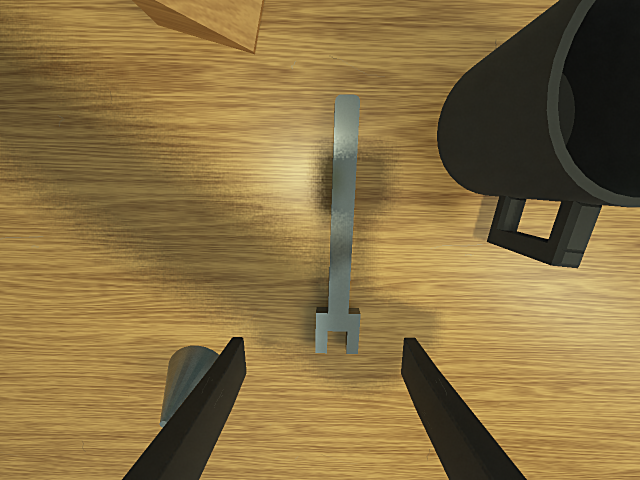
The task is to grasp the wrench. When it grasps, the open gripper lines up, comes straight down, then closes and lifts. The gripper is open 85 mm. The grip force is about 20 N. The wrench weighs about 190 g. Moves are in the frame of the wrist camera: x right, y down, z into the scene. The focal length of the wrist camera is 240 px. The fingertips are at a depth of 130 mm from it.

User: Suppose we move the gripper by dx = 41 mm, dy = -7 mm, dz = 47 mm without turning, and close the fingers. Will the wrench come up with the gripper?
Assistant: No.
